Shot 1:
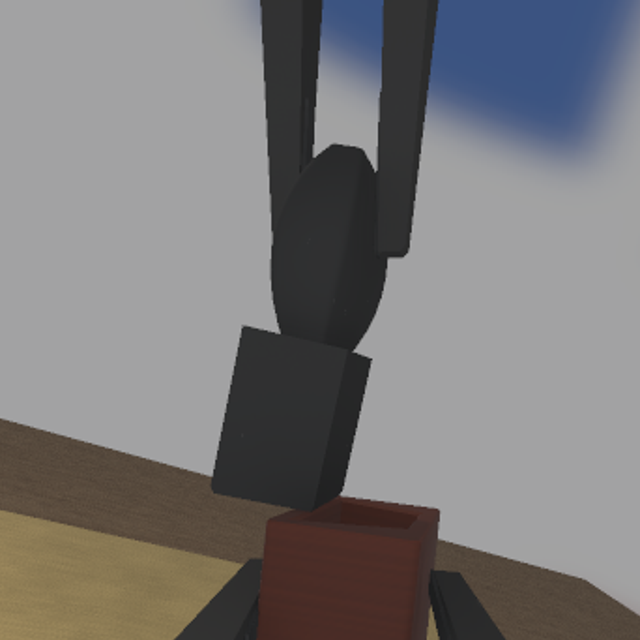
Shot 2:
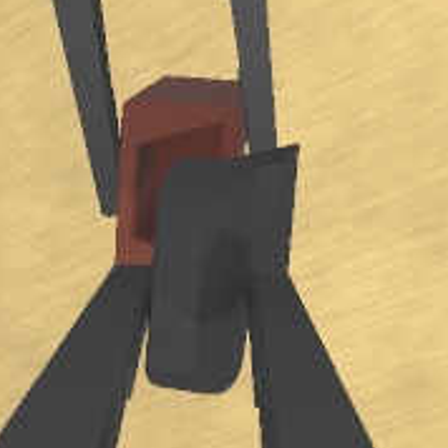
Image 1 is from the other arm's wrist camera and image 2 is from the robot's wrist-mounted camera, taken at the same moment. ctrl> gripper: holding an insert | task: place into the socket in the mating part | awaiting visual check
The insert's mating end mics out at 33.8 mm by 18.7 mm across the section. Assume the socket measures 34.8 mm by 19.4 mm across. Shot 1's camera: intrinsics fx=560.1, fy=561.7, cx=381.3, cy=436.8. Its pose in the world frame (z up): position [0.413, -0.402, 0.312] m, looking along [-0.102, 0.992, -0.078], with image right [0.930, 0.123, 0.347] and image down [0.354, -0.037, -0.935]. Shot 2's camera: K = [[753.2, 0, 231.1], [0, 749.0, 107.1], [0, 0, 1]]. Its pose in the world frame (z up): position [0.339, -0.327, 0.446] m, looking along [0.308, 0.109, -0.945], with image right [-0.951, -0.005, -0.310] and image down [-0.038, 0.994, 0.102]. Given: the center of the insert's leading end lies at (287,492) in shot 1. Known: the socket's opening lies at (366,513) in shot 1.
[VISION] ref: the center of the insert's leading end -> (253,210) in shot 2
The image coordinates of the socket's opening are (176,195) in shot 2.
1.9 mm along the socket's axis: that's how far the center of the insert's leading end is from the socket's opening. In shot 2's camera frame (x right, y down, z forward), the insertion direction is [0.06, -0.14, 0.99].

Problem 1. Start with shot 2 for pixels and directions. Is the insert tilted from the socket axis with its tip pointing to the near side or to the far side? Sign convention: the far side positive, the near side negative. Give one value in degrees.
1
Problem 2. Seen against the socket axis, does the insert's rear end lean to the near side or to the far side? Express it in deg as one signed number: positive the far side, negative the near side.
-1
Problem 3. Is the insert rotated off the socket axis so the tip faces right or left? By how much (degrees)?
Right, 8°
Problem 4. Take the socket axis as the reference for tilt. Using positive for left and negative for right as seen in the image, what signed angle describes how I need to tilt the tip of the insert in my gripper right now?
8°
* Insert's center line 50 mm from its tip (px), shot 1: (337,259)
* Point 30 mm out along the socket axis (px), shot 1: (381,368)
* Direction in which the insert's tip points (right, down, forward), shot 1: [-0.22, 0.97, 0.10]
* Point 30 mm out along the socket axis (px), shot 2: (155,234)
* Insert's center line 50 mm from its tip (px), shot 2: (204,272)
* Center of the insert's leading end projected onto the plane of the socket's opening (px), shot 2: (253,208)
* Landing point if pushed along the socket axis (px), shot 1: (286,501)
